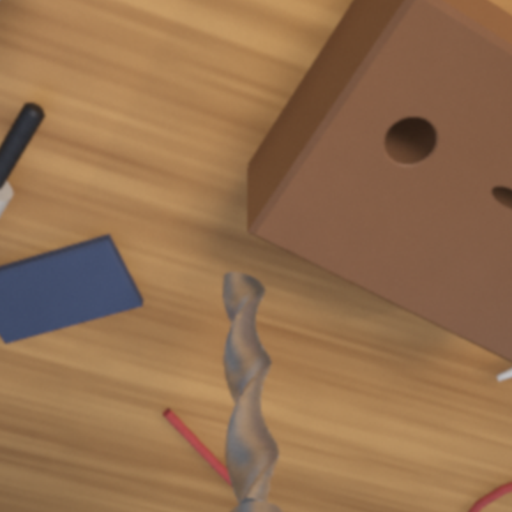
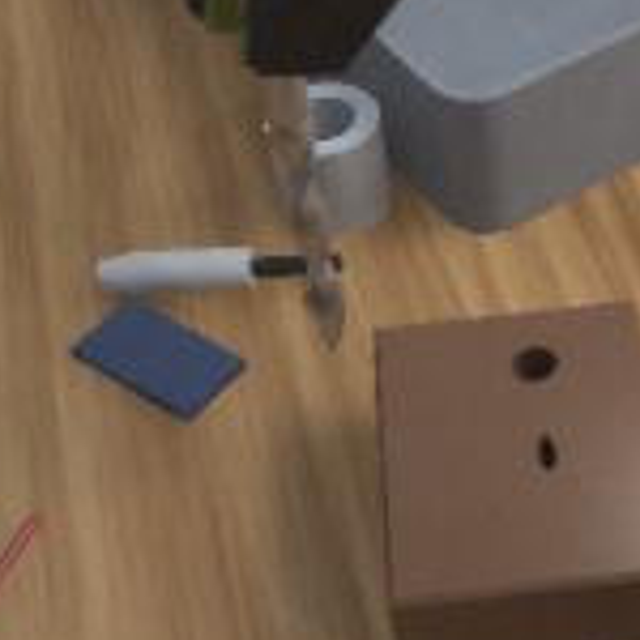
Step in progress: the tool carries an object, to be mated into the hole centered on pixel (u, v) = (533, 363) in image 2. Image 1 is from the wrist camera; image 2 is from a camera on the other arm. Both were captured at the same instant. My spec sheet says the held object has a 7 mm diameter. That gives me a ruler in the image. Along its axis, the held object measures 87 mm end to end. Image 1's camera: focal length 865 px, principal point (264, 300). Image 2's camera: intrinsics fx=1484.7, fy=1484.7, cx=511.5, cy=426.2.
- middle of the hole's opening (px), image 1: (410, 142)
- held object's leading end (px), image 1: (243, 281)
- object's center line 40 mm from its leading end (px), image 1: (253, 466)
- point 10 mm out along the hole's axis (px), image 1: (421, 174)
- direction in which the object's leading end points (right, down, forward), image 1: [-0.05, -0.60, 0.80]
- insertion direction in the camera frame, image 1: [-0.01, -0.60, 0.80]
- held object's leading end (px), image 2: (330, 335)
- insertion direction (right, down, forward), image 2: [0.05, 0.64, 0.77]
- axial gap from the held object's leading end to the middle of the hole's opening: 0.20 cm
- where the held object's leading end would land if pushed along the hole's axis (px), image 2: (332, 343)
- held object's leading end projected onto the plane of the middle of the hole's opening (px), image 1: (243, 274)
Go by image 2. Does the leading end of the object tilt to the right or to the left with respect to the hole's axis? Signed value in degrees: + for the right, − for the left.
-1
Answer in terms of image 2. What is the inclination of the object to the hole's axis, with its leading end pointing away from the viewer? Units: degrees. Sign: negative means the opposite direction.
2
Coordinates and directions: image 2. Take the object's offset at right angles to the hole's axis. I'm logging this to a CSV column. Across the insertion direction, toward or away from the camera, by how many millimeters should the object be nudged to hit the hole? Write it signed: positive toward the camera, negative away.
10.8
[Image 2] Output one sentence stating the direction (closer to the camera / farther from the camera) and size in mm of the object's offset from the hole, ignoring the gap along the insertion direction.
The object is 10.8 mm farther from the camera.
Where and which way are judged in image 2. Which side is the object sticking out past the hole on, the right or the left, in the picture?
left
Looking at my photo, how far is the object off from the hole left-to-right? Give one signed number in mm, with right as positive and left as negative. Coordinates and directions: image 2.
-33.0 mm
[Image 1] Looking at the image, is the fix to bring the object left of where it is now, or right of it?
The fix is to bring it right.
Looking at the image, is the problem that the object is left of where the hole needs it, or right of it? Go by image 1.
It's left of it.
